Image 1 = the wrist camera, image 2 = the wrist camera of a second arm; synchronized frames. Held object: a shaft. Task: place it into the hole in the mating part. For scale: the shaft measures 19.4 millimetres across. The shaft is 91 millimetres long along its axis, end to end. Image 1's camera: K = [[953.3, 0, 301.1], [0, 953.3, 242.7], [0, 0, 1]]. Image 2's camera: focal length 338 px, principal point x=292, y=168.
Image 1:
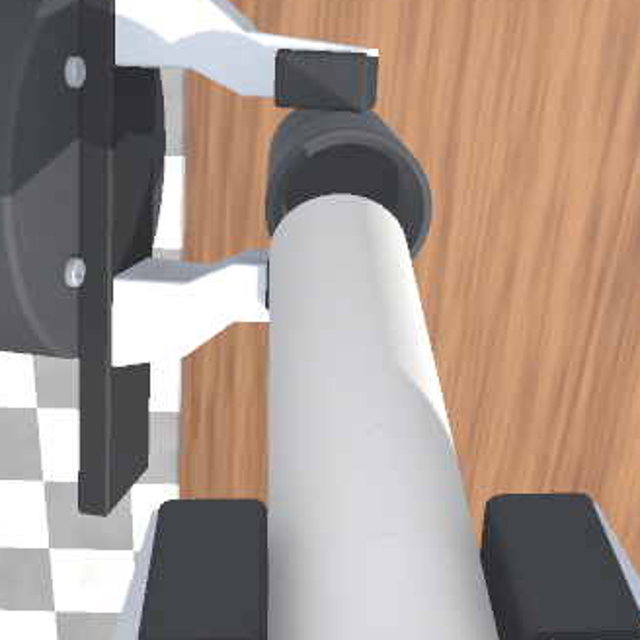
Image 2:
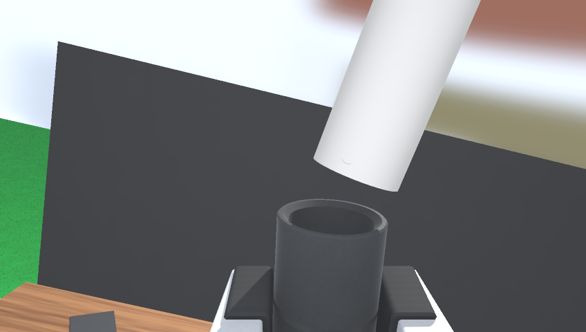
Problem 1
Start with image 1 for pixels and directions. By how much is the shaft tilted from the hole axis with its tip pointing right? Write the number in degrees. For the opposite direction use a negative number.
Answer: 0
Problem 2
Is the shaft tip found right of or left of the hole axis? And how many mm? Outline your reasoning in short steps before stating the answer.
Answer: Tip at x=338, y=254, hole at x=349, y=211
Gap along the axis ≈ 10.6 mm
Pushed straight in, it lands at x=333, y=236
Its miss has a component of 14.8 px left
Scale that way ≈ 6.61 px/mm
Offset = 14.8 / 6.61 = 2.2 mm
=> 2.2 mm left
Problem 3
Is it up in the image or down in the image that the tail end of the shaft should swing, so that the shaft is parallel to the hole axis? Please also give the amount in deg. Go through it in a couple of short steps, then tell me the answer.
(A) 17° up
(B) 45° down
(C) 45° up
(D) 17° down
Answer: Tip at x=338, y=254
50 mm back along its center line: x=368, y=530
If it were straight, that would be at x=370, y=397
The difference has a component of 144.1 px down in the image
At about 9.8 px/mm, that's 144.1 / 9.8 = 14.7 mm
Its tail end leans asin(14.7 / 50) = 17° that way, so its tip points up in the image
=> A
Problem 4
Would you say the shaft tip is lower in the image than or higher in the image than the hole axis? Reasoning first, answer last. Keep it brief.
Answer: Tip at x=338, y=254, hole at x=349, y=211
Gap along the axis ≈ 10.6 mm
Pushed straight in, it lands at x=333, y=236
Its miss has a component of 25.7 px down in the image
Scale that way ≈ 6.45 px/mm
Offset = 25.7 / 6.45 = 4.0 mm
=> lower
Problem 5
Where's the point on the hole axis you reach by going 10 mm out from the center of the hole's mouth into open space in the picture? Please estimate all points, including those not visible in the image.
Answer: x=354, y=226
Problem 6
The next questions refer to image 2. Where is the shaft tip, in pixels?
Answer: x=354, y=173
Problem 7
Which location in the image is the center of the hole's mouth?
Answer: x=331, y=214
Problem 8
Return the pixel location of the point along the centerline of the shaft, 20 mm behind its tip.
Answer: x=390, y=84
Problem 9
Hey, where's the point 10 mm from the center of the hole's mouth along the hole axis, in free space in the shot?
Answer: x=335, y=172
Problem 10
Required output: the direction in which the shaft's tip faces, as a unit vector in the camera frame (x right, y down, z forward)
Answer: [-0.34, 0.92, 0.18]
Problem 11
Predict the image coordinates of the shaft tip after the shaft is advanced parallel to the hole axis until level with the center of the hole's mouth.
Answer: x=350, y=218
